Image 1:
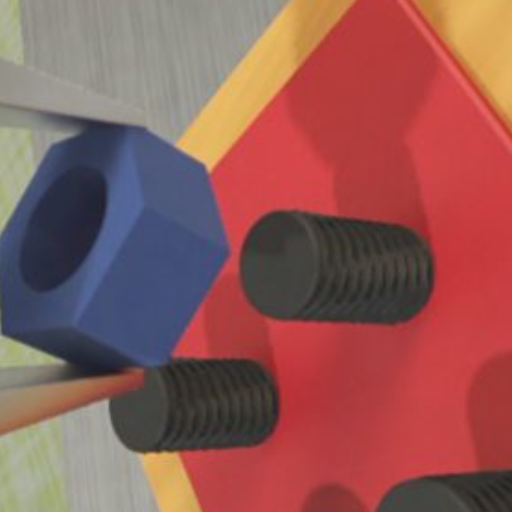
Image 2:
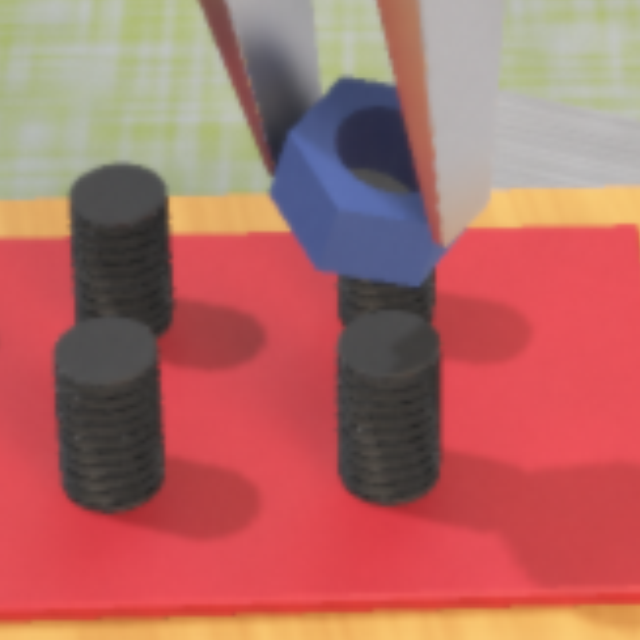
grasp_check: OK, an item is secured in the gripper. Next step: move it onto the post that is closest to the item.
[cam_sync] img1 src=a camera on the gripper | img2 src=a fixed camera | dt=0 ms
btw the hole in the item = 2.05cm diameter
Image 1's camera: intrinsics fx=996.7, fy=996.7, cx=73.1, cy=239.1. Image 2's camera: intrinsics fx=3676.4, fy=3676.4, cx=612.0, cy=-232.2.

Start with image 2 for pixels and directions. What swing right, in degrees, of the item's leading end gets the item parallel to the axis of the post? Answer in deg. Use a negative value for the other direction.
14
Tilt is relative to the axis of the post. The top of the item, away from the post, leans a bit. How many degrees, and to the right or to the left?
14° to the right
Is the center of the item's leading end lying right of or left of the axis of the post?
left
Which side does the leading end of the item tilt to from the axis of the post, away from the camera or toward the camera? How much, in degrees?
11 degrees away
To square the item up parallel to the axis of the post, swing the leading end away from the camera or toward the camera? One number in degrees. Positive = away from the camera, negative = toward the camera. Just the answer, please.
-11
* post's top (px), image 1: [274, 263]
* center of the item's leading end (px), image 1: [146, 269]
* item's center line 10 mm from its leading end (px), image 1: [98, 245]
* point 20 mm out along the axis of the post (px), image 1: [187, 255]
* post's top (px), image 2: [388, 341]
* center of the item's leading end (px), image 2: [368, 211]
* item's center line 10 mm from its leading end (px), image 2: [381, 175]
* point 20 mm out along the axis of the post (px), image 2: [388, 255]
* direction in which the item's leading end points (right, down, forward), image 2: [-0.28, 0.73, 0.63]
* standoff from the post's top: 30.0 mm
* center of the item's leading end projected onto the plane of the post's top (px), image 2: [369, 341]
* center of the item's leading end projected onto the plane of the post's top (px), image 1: [283, 280]
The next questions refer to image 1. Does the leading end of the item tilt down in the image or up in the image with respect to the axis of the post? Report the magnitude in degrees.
18 degrees down
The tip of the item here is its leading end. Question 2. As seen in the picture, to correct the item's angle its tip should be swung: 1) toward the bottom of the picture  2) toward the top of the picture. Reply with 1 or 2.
2
